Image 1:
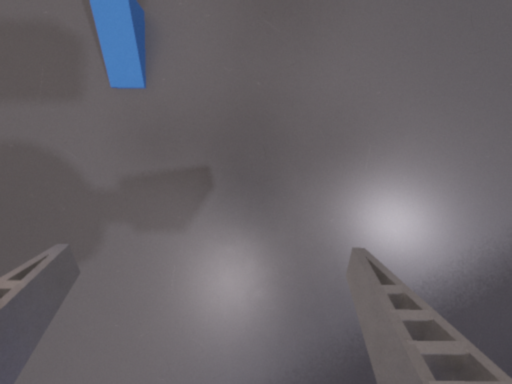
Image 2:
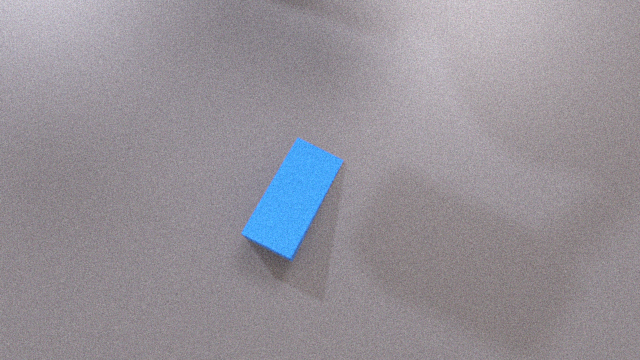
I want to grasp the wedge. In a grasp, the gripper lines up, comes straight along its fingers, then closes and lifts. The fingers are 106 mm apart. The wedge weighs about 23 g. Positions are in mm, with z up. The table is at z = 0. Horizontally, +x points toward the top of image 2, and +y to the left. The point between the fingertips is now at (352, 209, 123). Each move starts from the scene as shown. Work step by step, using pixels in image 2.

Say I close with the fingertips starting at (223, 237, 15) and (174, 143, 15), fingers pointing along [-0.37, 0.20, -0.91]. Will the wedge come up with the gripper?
Open fingertips: (199, 158) and (391, 259)
Their height above the table: 15 mm
Way in: clear.
The fingers overlap it by 5 mm from their tips.
Width at the pads: 25 mm
Once gripped, the pads press on it head-on.
Weight: about 23 g
Center of mass: (287, 211)
The pads can hold that.
Answer: Yes.

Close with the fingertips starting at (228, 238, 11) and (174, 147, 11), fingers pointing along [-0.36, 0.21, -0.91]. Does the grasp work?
Open fingertips: (197, 149) and (382, 258)
Their height above the table: 11 mm
Way in: clear.
The fingers overlap it by 8 mm from their tips.
Width at the pads: 26 mm
Once gripped, the pads press on it head-on.
Weight: about 23 g
Center of mass: (287, 211)
The pads can hold that.
Answer: Yes
